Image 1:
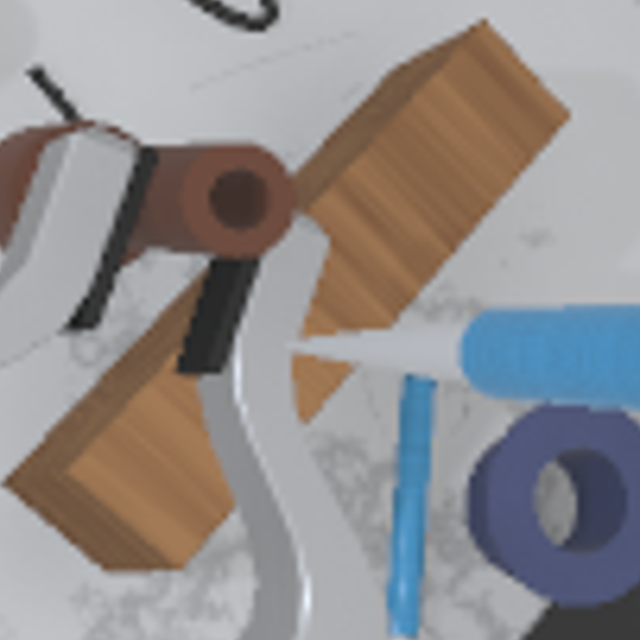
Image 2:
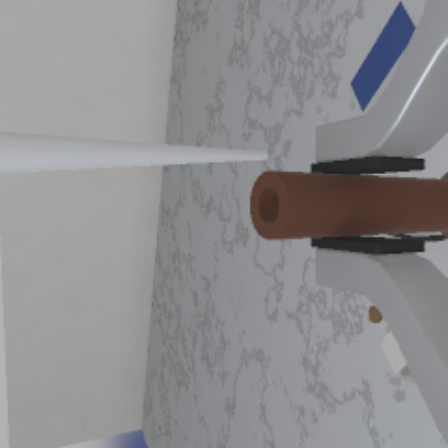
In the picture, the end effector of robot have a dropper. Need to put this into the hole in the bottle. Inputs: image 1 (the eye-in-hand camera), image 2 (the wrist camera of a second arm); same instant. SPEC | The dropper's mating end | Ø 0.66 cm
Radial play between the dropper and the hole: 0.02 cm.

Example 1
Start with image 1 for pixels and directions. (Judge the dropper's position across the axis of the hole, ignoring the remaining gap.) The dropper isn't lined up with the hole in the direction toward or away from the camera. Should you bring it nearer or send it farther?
Nearer
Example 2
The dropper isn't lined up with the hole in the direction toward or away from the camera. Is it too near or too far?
Too far
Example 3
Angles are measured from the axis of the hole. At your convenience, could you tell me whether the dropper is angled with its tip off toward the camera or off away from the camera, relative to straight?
Away
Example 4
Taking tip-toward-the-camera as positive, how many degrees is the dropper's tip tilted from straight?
-1.8 degrees
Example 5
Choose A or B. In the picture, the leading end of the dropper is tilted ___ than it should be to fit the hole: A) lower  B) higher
A
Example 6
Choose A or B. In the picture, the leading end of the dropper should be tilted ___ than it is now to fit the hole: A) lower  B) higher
B
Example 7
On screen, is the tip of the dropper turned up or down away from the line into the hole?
down
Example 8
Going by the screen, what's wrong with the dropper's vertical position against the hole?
It's low
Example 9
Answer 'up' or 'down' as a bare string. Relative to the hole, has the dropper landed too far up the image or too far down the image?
down
